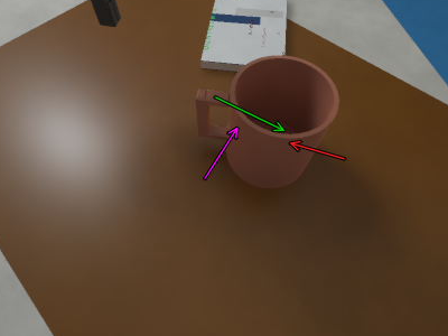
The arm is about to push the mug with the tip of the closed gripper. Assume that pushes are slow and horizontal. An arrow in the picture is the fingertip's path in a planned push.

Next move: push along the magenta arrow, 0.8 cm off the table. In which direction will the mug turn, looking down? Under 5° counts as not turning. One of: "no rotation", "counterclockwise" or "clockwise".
clockwise

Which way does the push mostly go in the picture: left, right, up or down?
up

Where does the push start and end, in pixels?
From (204, 178) to (237, 128)
